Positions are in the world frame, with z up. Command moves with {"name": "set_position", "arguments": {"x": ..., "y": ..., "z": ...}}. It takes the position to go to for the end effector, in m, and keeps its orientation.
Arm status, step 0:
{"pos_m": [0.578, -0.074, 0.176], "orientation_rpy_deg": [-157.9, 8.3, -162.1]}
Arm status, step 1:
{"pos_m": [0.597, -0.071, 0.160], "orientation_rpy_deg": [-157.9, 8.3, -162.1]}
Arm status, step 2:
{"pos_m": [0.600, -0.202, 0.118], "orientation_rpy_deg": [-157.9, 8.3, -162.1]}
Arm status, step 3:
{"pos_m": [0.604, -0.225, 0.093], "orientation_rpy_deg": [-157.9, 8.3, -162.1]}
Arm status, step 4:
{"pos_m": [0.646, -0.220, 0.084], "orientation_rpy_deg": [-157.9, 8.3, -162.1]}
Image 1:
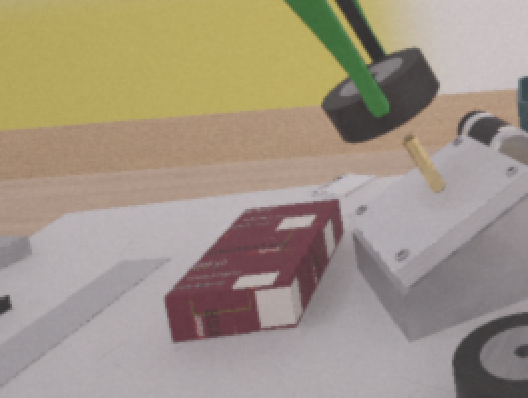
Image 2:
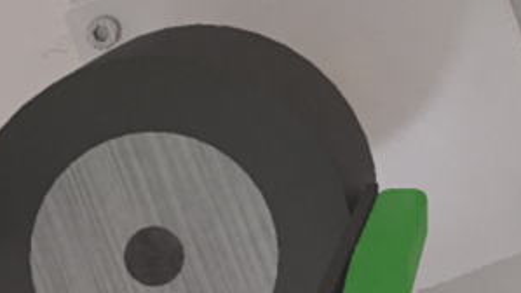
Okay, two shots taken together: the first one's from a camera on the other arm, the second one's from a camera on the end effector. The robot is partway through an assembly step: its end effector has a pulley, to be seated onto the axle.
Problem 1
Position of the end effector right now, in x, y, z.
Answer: [0.646, -0.220, 0.084]
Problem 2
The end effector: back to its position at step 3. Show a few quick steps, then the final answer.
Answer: Now at [0.646, -0.220, 0.084]
Move by [-0.042, -0.005, 0.009]
x: 0.646 - 0.042 = 0.604
y: -0.220 - 0.005 = -0.225
z: 0.084 + 0.009 = 0.093
Final answer: {"name": "set_position", "arguments": {"x": 0.604, "y": -0.225, "z": 0.093}}
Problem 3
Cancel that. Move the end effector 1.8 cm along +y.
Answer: {"name": "set_position", "arguments": {"x": 0.646, "y": -0.202, "z": 0.084}}
